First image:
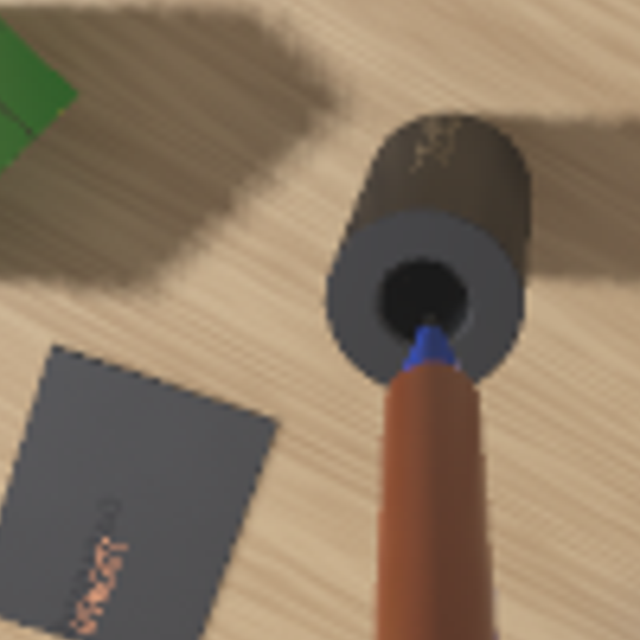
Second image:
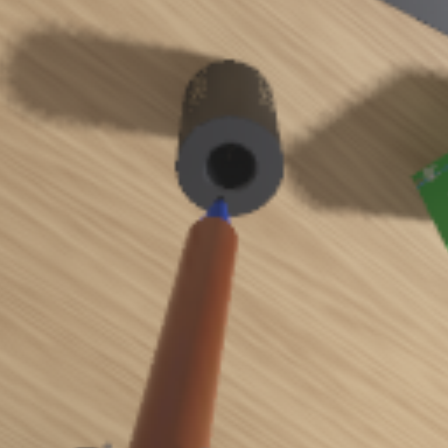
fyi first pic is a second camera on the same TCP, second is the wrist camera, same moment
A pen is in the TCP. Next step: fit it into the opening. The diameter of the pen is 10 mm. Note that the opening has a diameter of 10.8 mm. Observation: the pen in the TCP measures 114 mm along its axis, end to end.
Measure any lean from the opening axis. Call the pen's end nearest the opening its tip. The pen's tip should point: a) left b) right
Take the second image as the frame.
a

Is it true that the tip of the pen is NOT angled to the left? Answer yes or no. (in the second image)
yes

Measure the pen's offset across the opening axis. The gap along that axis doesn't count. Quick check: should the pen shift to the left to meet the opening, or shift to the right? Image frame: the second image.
It should shift to the right.

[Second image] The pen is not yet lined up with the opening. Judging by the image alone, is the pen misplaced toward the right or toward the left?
Toward the left

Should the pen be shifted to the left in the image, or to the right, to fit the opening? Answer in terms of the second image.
It should be shifted to the right.

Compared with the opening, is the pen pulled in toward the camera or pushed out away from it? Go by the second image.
Pushed out

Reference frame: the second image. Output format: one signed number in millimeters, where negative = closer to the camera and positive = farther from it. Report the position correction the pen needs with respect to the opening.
-2.4

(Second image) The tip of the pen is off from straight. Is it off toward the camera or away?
away

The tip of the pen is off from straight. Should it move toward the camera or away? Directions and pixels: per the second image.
toward
